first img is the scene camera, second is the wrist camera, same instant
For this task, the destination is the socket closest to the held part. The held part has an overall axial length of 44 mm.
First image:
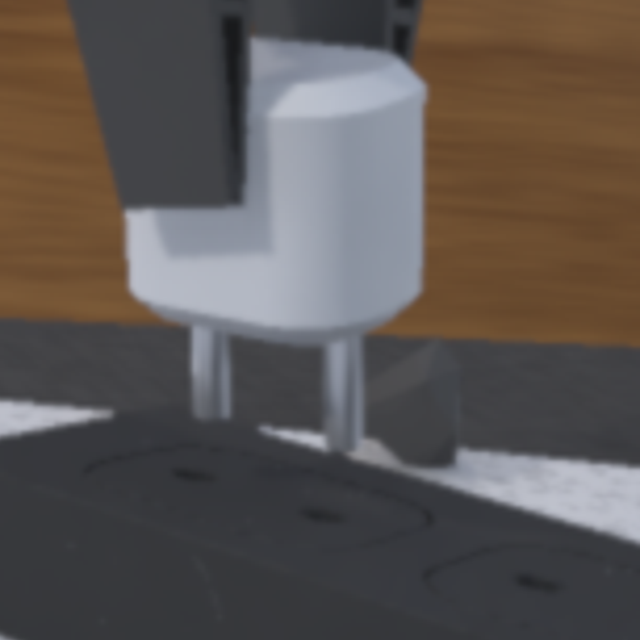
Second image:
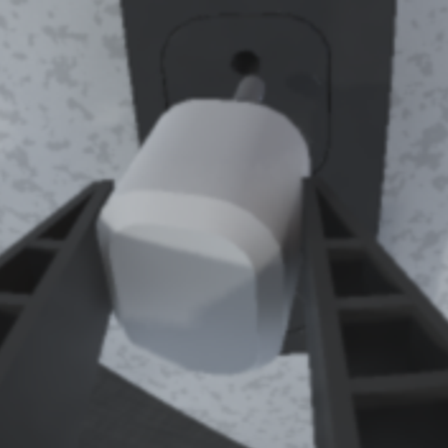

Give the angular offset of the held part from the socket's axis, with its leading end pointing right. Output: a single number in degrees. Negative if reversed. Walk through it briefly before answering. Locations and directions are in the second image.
Leading end at (255, 132)
30 mm back along its center line: (212, 239)
If it were straight, that would be at (253, 249)
The difference has a component of 41.3 px left
At about 6.92 px/mm, that's 41.3 / 6.92 = 6.0 mm
Its rear end leans asin(6.0 / 30) = 12° that way, so its leading end points right
Final answer: 12

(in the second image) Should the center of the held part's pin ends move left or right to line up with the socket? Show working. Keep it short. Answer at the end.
Leading end at (255, 132), socket at (248, 108)
Gap along the axis ≈ 7.6 mm
Pushed straight in, it lands at (255, 109)
Its miss has a component of 7.2 px right
Scale that way ≈ 5.26 px/mm
Offset = 7.2 / 5.26 = 1.4 mm
Final answer: Left

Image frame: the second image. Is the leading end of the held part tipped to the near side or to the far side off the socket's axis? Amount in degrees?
2° to the far side
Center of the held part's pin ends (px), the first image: (276, 432)
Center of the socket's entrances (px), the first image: (258, 494)
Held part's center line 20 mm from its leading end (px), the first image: (273, 270)
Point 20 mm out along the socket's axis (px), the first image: (281, 331)
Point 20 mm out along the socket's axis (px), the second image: (246, 172)
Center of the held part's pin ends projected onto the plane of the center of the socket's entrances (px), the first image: (268, 493)

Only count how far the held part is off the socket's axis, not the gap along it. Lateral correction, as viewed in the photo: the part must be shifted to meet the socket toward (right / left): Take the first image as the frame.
Left

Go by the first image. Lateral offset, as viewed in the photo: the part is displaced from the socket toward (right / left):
Right
